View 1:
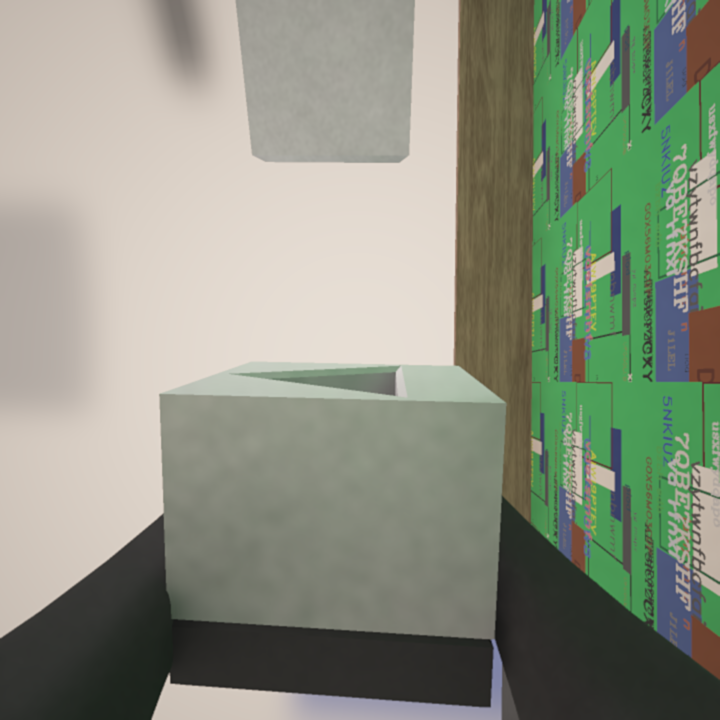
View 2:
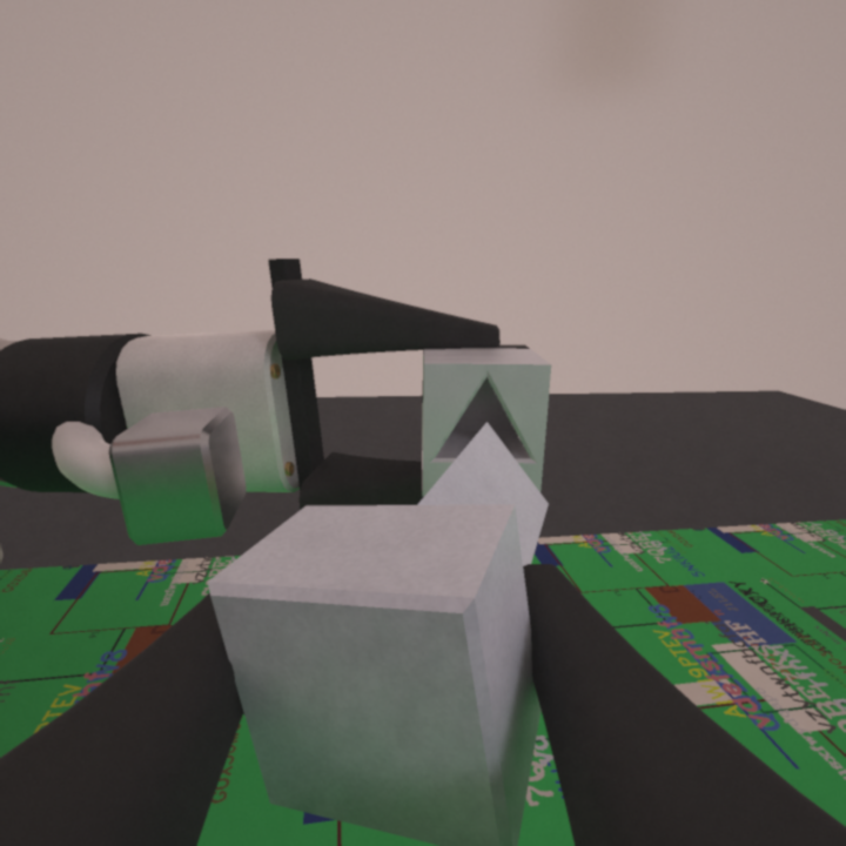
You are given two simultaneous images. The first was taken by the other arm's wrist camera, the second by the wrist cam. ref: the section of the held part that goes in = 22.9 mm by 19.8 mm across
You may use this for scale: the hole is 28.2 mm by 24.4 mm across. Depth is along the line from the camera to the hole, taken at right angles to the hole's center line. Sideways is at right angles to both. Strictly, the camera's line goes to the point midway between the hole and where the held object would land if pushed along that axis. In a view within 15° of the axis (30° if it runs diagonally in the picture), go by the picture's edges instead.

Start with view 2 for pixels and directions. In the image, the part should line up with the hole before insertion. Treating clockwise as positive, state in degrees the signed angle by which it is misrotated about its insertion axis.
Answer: -10°
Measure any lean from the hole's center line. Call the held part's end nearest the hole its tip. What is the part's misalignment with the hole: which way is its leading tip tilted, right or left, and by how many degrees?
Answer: Right, 19 degrees
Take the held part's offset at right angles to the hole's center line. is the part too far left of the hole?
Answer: yes
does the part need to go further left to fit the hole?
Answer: no
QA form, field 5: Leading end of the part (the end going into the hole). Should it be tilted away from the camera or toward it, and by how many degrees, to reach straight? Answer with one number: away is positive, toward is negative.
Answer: -8°
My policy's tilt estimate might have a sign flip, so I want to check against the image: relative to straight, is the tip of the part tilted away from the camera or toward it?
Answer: The tip is tilted away from the camera.
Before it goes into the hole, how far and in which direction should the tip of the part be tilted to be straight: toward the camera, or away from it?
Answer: 8° toward the camera
